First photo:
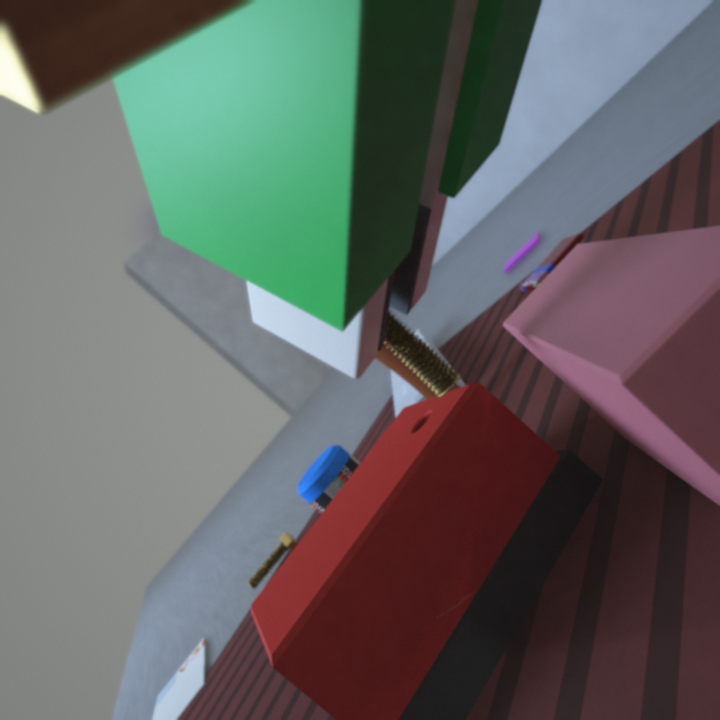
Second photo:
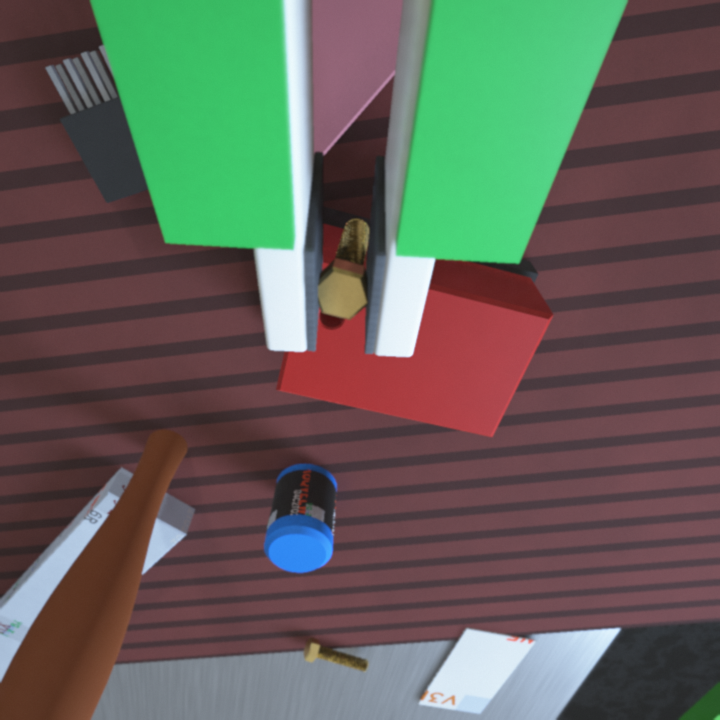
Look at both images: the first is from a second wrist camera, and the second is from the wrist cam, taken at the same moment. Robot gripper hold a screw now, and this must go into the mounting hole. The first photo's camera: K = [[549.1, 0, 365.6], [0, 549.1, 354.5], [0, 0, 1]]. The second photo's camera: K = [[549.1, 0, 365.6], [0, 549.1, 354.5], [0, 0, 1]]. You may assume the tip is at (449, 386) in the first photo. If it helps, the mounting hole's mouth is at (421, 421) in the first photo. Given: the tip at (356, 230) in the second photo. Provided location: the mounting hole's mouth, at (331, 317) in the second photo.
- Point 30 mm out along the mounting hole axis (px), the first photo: (325, 336)
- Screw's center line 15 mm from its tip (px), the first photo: (392, 330)
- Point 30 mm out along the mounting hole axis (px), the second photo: (323, 381)
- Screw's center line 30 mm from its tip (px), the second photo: (343, 287)
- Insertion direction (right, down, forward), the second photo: [0.00, -0.52, 0.85]
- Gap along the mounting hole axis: 6 mm
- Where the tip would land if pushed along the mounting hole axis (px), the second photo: (357, 222)
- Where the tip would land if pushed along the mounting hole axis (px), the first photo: (474, 408)
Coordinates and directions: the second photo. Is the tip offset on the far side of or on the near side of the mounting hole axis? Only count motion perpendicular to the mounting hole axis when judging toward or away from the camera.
Near side
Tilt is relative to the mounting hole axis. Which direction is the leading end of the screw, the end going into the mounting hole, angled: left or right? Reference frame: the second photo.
right
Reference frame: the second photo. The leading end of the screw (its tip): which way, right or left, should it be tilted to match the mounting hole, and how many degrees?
Left, 3°
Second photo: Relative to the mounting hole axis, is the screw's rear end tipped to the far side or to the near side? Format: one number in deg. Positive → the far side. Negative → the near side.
+1
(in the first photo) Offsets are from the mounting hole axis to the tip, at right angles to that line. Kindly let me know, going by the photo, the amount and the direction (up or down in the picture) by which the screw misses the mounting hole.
Up, 9 mm
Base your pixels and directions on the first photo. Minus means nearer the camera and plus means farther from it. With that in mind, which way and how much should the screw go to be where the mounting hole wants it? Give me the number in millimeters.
+25 mm
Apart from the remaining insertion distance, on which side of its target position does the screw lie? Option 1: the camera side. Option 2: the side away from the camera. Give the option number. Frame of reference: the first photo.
1
